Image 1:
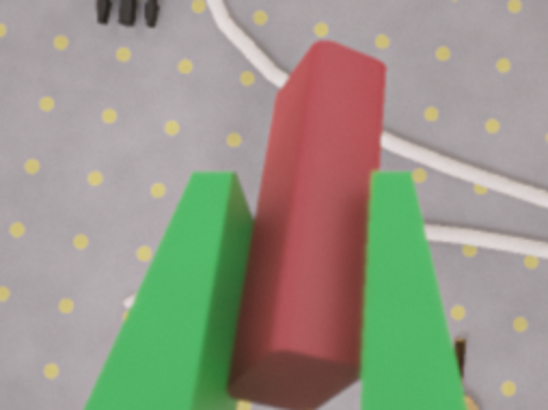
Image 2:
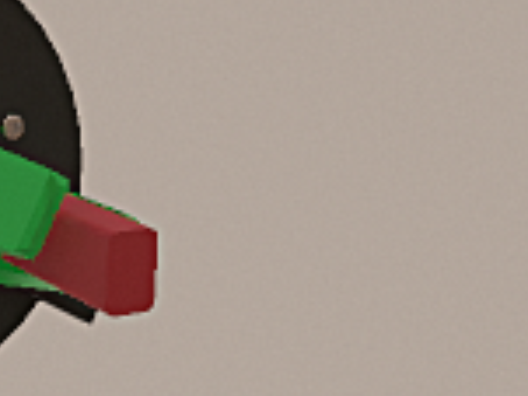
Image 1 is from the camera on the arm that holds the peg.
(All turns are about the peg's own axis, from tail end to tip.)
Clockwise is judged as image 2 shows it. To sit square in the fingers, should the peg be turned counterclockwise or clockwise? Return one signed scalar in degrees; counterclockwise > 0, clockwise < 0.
-30.6
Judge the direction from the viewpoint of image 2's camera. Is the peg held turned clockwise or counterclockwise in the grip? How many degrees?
30.6° counterclockwise
